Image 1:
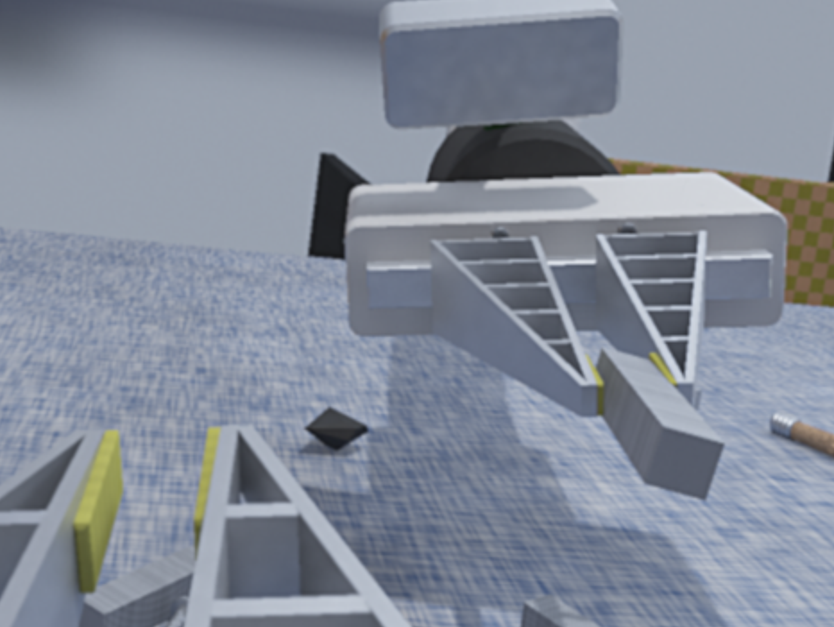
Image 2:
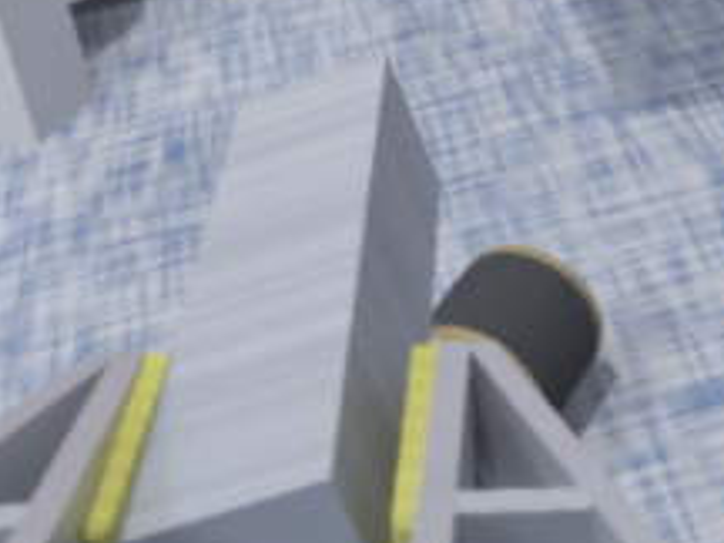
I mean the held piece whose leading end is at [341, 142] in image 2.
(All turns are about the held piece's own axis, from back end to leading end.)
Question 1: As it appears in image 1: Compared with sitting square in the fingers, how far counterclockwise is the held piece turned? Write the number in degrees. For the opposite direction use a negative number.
-18
